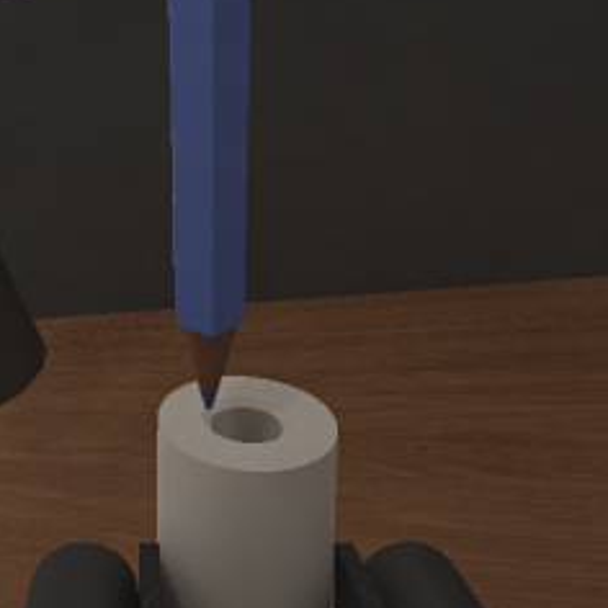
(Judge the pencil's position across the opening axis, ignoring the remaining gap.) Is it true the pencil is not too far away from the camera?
Yes
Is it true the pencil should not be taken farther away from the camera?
No
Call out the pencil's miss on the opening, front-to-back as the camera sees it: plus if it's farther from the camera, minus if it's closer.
-5.4 mm
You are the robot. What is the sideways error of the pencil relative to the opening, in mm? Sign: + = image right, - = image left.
-4.1 mm
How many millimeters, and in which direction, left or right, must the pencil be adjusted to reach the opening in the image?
4.1 mm, right
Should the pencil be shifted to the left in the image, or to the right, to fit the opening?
It should be shifted to the right.
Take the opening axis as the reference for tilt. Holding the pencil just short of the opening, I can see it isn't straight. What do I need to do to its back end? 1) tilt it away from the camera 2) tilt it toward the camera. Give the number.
1
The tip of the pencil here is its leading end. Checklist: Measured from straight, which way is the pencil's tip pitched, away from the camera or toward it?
The tip is pitched 15° away from the camera.
